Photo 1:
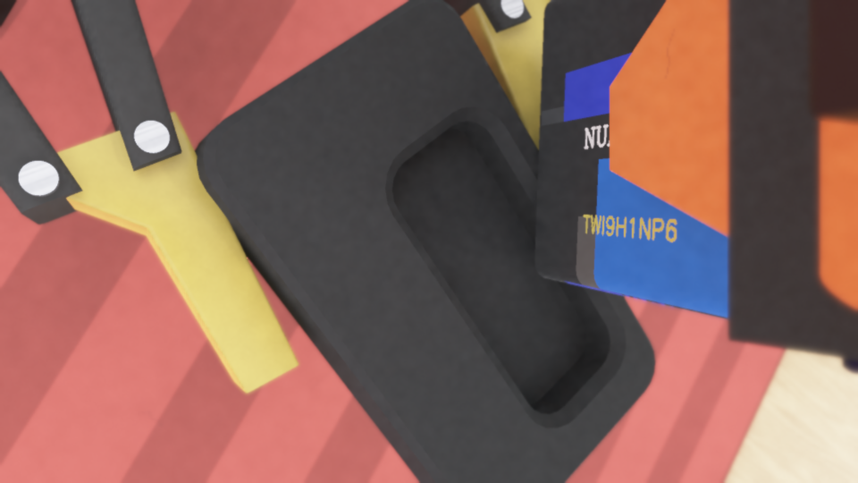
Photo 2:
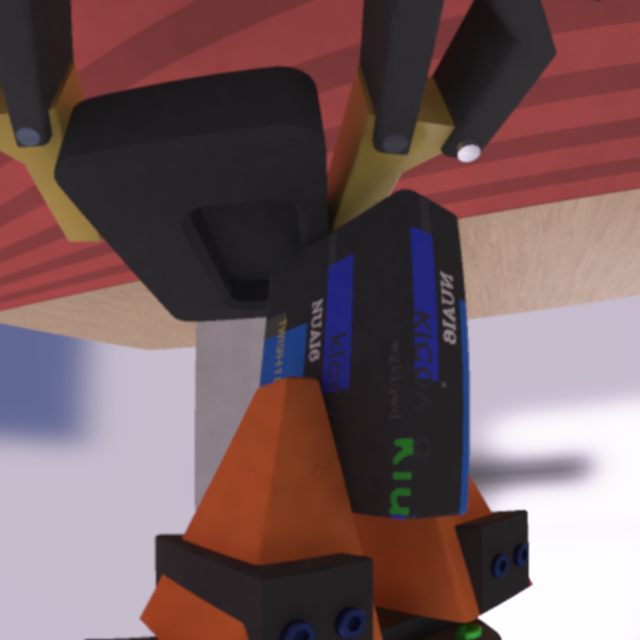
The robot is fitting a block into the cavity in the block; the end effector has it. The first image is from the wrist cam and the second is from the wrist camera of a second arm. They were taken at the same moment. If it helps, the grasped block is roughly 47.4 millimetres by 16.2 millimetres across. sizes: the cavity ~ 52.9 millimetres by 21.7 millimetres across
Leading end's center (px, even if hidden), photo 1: (578, 142)
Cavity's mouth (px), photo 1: (517, 272)
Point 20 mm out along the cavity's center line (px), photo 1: (596, 278)
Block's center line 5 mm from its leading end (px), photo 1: (595, 140)
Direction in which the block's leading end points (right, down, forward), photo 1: [-0.35, -0.07, 0.93]
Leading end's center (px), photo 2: (353, 247)
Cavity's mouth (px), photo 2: (257, 268)
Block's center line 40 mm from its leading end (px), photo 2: (346, 439)
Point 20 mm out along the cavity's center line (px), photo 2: (259, 348)
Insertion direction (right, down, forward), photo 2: [-0.02, -0.92, 0.40]
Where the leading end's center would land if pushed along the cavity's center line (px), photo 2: (352, 237)
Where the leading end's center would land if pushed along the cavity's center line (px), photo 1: (568, 144)
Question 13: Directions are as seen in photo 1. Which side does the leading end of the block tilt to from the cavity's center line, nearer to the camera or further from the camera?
Further
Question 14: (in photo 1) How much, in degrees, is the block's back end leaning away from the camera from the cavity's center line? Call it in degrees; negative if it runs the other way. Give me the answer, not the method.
-6
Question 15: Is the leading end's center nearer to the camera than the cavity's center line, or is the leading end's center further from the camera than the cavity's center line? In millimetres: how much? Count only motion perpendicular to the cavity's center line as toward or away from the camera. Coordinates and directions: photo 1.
Further, 13 mm
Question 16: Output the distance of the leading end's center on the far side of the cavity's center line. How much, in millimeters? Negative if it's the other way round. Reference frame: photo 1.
13
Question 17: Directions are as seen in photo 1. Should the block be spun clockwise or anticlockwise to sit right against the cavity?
anticlockwise
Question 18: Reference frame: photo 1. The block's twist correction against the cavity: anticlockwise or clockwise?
The twist correction is anticlockwise.
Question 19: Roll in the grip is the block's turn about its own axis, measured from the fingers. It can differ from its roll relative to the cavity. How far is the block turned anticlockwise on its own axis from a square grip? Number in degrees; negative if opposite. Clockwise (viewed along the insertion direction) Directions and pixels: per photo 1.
0
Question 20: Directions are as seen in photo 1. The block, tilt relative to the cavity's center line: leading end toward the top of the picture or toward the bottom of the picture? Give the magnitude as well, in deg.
Up, 3°
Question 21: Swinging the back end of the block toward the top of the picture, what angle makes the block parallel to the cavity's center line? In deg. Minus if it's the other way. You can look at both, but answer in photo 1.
3
